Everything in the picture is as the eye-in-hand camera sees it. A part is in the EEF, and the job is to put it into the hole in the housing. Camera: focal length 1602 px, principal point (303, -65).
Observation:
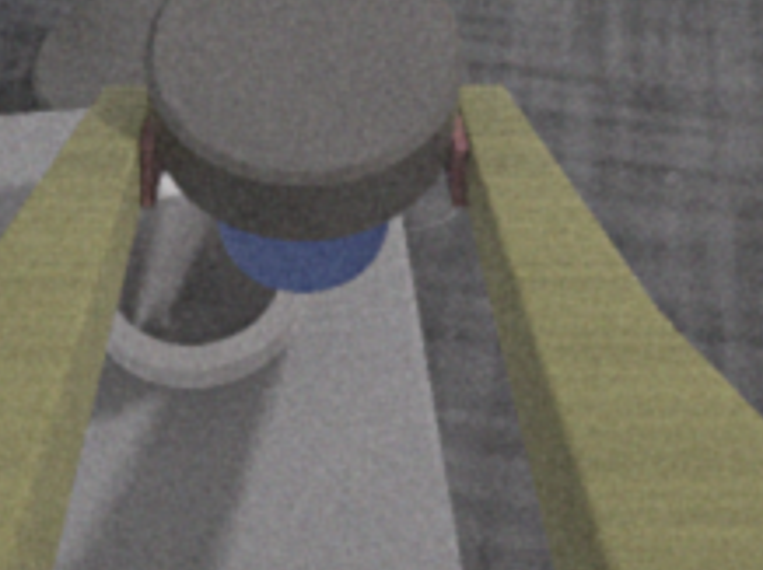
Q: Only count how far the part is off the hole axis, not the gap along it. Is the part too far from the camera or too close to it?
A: Too close to the camera, by 11.8 mm.

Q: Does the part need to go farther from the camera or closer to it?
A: Farther from the camera, by 11.8 mm.

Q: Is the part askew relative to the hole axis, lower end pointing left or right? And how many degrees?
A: 0 degrees
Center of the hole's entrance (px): (194, 265)
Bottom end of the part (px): (303, 219)
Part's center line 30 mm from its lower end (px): (303, 60)
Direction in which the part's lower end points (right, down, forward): [0.00, 0.68, 0.73]
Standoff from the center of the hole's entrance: 28.2 mm
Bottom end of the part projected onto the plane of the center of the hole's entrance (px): (303, 338)
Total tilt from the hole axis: 0 degrees
